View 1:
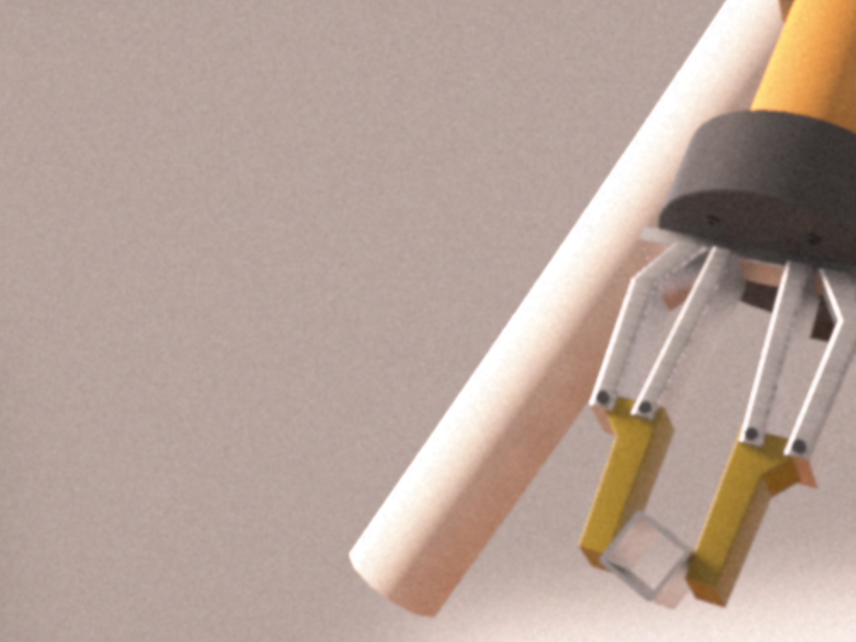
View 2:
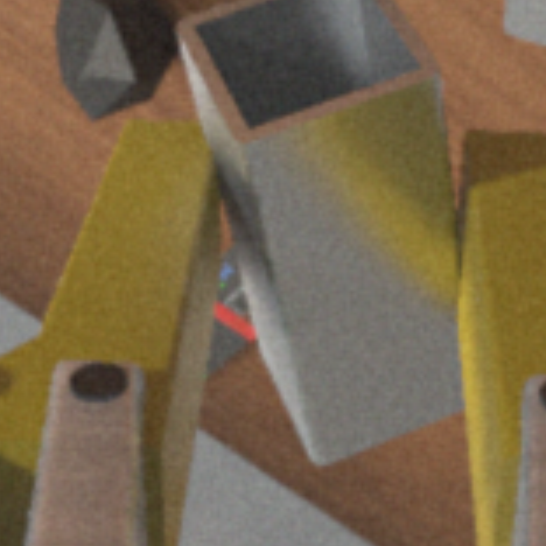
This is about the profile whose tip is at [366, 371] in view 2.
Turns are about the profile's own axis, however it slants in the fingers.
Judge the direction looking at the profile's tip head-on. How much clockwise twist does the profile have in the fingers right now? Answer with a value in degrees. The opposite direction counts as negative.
+22

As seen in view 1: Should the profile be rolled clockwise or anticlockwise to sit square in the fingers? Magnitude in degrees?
22° anticlockwise

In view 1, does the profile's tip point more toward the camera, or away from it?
Toward

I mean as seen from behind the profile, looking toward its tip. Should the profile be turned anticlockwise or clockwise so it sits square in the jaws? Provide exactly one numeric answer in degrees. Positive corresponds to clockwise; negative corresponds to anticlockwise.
+22

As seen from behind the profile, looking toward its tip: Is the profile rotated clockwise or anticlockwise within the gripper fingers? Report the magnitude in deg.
22° anticlockwise

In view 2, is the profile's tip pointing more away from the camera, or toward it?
Away
